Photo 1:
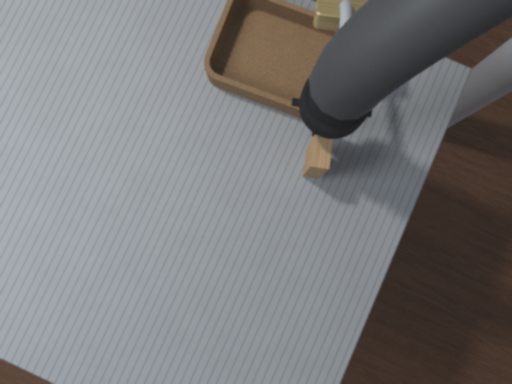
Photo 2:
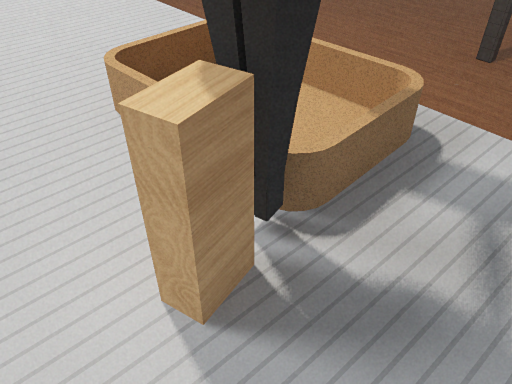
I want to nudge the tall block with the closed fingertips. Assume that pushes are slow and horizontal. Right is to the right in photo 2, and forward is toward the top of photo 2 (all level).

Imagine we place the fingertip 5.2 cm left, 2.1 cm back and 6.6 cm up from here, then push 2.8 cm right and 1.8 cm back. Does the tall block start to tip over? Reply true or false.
true
